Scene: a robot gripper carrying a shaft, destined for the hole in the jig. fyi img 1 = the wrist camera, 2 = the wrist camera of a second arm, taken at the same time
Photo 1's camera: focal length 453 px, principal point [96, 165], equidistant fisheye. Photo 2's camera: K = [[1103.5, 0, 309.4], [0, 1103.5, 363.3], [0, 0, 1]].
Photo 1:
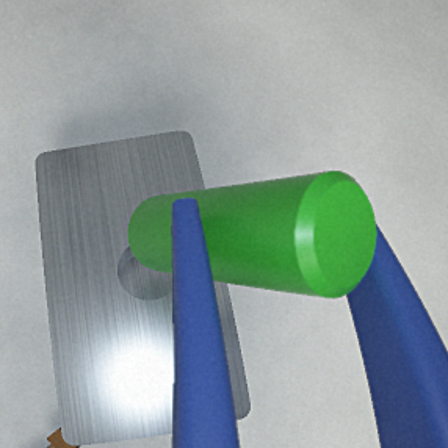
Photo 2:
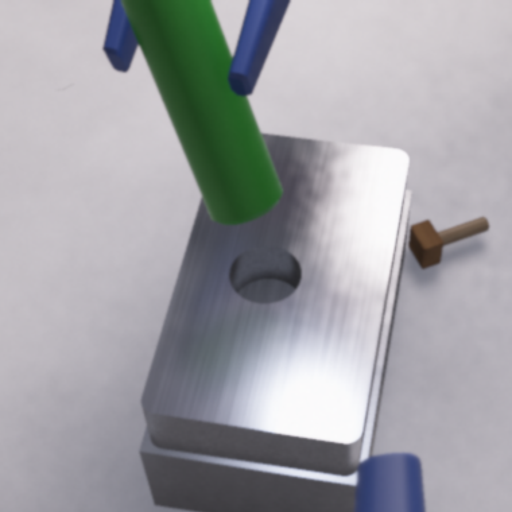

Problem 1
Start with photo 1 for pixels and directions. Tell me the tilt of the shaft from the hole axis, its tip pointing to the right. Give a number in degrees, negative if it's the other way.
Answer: -26
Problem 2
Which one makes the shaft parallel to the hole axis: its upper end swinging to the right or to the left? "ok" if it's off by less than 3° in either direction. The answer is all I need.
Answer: Left
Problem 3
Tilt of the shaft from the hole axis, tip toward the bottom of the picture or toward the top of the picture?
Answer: Up
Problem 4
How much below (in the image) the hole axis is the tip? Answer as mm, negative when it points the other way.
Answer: -2.7
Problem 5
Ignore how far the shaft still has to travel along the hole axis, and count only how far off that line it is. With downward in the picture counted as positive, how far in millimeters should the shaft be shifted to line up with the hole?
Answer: +2.7 mm
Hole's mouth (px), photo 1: [148, 269]
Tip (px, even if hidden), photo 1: [159, 232]
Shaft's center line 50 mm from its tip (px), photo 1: [279, 234]
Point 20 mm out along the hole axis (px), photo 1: [149, 254]
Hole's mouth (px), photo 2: [265, 274]
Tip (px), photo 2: [249, 209]
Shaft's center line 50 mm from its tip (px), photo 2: [181, 39]
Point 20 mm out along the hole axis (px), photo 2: [262, 232]
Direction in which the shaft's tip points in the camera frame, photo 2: [0.32, 0.82, 0.48]
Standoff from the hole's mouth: 32.3 mm
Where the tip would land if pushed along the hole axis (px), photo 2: [254, 278]
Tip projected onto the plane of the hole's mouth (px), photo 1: [156, 261]
